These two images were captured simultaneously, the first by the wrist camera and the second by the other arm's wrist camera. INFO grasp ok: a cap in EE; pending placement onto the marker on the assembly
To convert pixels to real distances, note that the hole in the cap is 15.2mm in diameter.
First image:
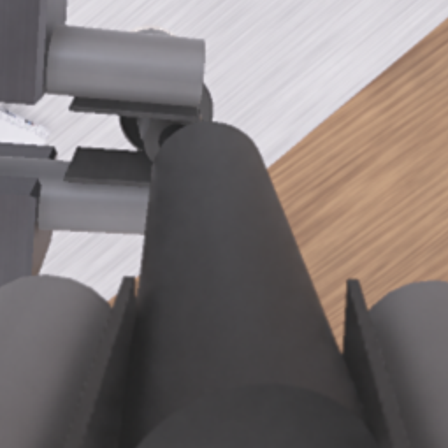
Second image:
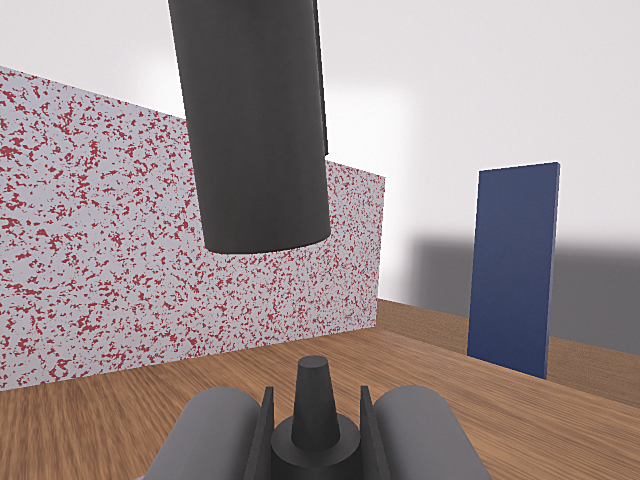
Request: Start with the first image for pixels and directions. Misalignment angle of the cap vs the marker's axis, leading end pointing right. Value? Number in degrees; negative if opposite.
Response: 6
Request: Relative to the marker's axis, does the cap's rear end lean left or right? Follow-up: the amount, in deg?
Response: 6 degrees left
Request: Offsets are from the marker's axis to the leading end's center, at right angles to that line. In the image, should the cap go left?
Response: Yes
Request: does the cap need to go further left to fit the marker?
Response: yes
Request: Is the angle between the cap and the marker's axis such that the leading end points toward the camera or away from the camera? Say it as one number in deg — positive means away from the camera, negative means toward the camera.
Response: 6
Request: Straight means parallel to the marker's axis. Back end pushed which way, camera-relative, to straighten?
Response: Away from the camera.
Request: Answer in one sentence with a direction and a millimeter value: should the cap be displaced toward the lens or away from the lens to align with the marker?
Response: It should be displaced 4.5 mm away from the lens.
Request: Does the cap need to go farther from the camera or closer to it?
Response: Farther from the camera, by 4.5 mm.
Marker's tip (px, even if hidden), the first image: (183, 162)
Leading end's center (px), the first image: (208, 175)
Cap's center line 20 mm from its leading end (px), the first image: (217, 238)
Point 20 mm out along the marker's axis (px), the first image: (201, 217)
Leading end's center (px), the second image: (269, 240)
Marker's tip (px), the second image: (312, 361)
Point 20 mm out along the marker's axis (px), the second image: (307, 217)
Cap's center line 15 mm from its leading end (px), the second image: (257, 128)
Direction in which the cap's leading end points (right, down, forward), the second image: [0.08, 0.98, 0.18]
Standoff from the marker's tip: 17.0 mm
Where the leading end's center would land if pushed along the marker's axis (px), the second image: (275, 359)
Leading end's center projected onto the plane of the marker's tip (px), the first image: (191, 134)
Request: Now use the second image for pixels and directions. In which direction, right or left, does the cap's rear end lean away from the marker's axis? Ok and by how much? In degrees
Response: 3 degrees left
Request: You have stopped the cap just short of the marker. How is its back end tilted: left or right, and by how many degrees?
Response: Left, 3°
